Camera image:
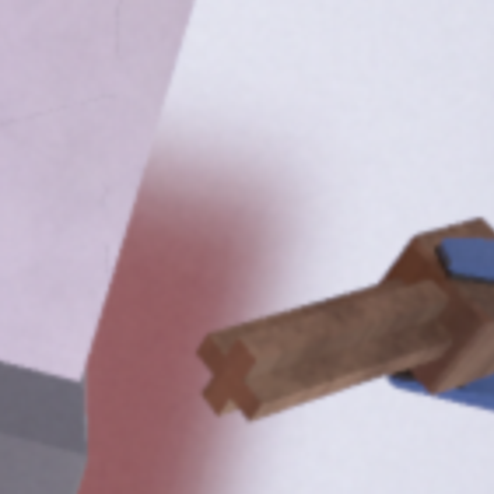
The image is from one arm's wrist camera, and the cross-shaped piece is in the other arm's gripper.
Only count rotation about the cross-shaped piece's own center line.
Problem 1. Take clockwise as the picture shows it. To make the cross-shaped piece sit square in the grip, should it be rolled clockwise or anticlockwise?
Anticlockwise

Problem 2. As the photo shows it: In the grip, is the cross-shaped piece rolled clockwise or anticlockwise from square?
Clockwise

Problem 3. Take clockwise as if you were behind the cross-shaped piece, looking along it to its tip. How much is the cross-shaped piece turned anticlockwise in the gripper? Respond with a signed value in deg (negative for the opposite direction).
9
